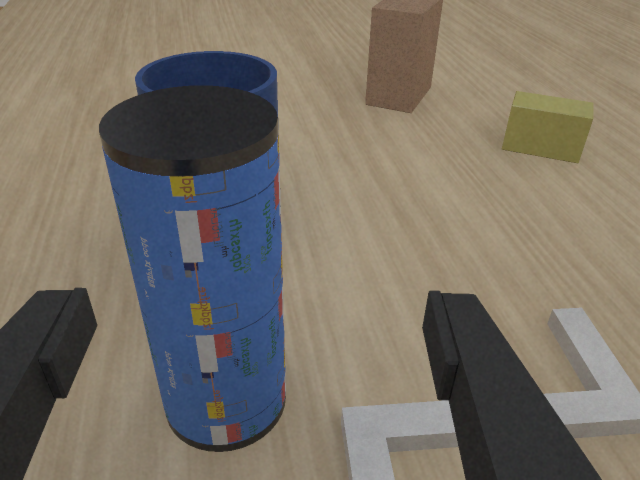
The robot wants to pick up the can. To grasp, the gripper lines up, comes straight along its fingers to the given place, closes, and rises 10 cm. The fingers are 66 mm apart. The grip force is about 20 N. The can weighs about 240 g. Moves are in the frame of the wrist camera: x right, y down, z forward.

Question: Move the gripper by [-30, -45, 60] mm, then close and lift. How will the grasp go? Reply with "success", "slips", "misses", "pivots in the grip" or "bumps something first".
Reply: success

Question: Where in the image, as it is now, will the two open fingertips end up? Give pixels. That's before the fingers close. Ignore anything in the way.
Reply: [73, 136] and [289, 139]

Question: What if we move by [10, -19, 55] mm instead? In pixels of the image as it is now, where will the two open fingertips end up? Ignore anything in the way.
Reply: [201, 220] and [423, 222]

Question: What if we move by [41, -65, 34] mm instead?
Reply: [305, 37] and [559, 41]

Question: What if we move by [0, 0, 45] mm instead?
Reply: [158, 287] and [394, 289]

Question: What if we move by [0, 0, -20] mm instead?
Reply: [43, 320] and [447, 323]

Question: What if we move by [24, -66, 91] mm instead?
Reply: [261, 93] and [444, 96]

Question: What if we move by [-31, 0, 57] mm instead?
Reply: [65, 283] and [286, 285]

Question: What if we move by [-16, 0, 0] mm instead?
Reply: [10, 306] and [343, 308]
